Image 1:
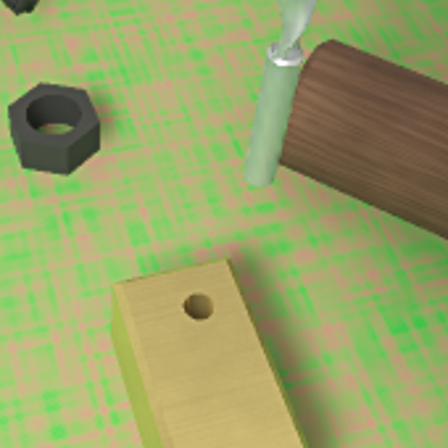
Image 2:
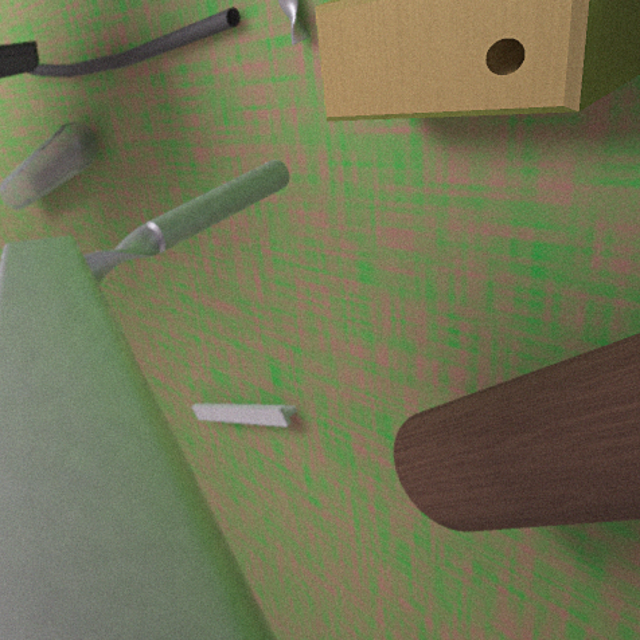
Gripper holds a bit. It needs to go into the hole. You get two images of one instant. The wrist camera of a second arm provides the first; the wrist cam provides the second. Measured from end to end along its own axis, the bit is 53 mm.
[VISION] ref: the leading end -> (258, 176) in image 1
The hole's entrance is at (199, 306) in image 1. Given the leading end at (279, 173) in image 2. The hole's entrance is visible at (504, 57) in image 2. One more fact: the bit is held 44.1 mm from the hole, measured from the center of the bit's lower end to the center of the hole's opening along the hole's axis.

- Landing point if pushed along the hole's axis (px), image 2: (462, 78)
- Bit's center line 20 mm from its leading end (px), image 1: (281, 74)
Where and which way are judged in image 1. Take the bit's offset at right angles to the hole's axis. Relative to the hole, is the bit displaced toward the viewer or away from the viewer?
Toward the viewer
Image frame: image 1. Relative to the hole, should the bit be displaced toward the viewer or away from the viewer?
Away from the viewer
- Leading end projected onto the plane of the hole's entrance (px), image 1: (224, 333)
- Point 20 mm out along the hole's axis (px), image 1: (209, 243)
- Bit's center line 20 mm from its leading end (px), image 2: (174, 227)
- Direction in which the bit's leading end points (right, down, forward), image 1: [-0.05, 0.64, 0.76]
